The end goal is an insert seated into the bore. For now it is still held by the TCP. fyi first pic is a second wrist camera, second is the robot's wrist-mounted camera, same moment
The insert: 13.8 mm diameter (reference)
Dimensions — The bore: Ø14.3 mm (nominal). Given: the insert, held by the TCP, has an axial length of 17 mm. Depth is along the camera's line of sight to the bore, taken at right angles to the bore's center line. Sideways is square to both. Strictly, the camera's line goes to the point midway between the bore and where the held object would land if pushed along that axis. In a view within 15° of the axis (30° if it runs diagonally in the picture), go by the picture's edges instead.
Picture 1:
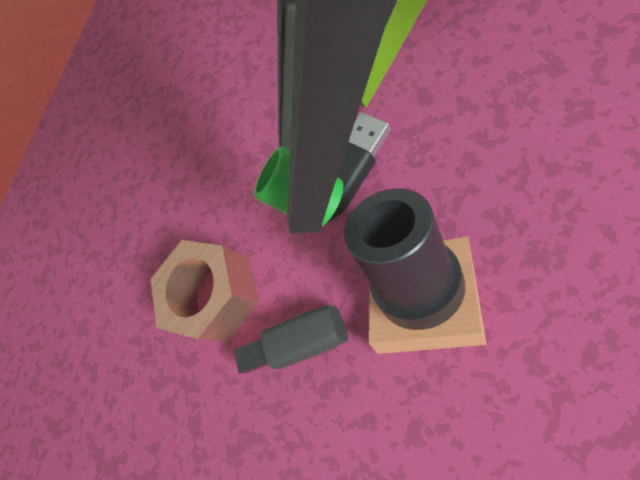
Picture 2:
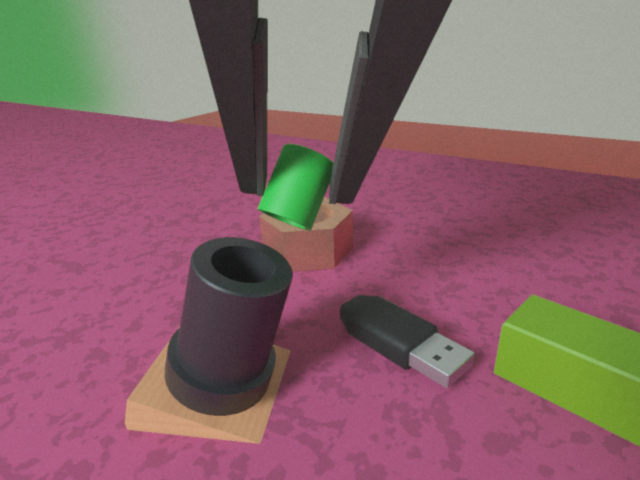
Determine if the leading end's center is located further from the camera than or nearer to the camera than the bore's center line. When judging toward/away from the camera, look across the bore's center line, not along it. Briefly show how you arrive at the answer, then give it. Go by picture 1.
Picture 1: leading end at [326, 203], bore at [386, 223]
Picture 2: leading end at [284, 220], bore at [243, 263]
Let g be the gap along the axis, d the offset away from picture 1's camera, and s the offset to the right in picture 1
s ≈ -10.2 mm
In picture 1 it looks 11.1 mm out along the axis: 0.65 g + 0.76 d + 0.06 s = 11.1
In picture 2 it looks 7.1 mm across the axis (right is positive): 0.97 d + 0.24 s = 7.1
Solving: g = 6.5 mm, d = 9.8 mm
Answer: Further
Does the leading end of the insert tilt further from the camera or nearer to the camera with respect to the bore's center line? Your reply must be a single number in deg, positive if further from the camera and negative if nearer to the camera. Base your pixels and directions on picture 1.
-18
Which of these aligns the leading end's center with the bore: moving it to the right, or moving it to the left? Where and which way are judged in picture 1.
Right
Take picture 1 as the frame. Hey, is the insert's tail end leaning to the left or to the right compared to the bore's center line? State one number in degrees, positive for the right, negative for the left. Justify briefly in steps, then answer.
Leading end at [326, 203]
10 mm back along its center line: [292, 185]
If it were straight, that would be at [309, 177]
The difference has a component of 19.6 px to the left
At about 4.21 px/mm, that's 19.6 / 4.21 = 4.7 mm
Its tail end leans asin(4.7 / 10) = 28° that way, so its leading end points to the right
Answer: -28
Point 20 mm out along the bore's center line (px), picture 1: [358, 168]
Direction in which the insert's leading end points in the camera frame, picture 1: [0.82, 0.41, 0.39]
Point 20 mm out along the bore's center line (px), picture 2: [262, 181]
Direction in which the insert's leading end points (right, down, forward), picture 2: [-0.36, 0.93, -0.08]
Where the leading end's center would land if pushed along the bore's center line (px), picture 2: [278, 242]
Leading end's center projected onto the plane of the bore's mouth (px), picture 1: [336, 218]
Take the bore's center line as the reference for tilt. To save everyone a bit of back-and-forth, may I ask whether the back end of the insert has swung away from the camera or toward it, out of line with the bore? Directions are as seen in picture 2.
Away
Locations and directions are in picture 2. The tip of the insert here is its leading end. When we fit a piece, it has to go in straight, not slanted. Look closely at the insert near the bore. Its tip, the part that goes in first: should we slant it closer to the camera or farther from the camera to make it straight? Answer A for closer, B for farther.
B
